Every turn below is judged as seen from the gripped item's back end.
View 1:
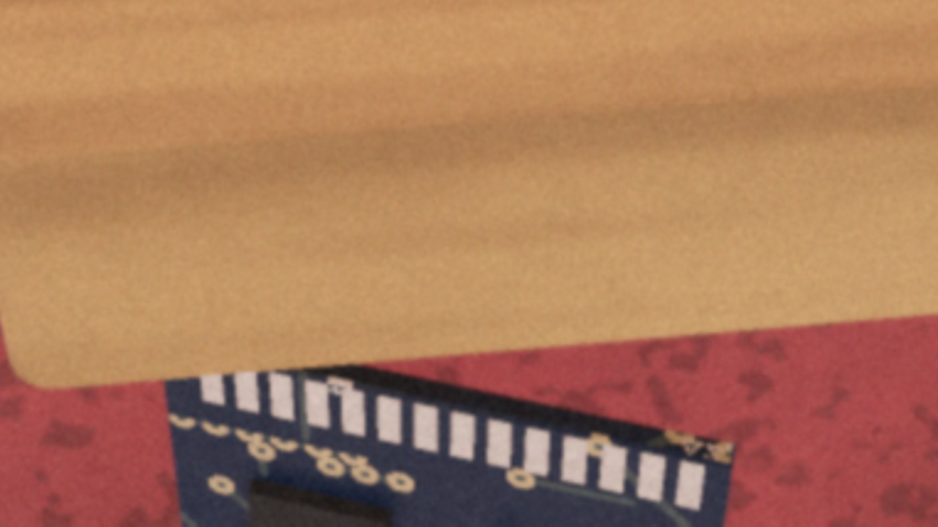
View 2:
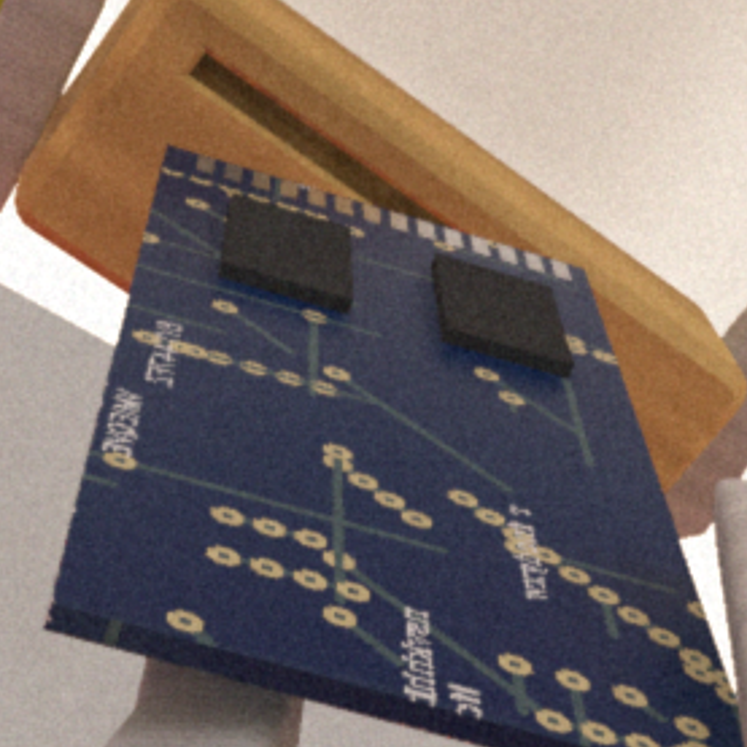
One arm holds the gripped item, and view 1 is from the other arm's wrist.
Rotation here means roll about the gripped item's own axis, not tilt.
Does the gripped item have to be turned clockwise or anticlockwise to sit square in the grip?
Anticlockwise
